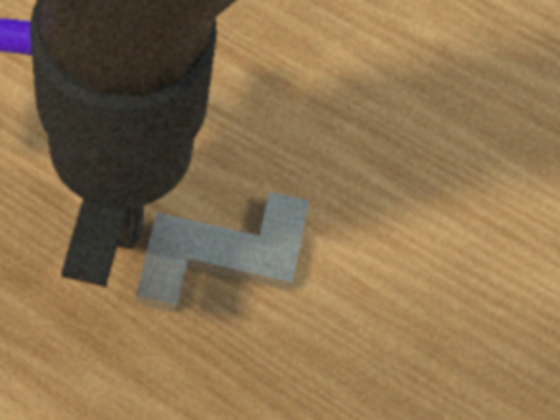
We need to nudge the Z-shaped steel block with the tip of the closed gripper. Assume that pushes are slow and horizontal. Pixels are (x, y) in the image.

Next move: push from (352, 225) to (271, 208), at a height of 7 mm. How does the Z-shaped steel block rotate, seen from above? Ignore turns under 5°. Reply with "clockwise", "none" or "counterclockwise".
counterclockwise
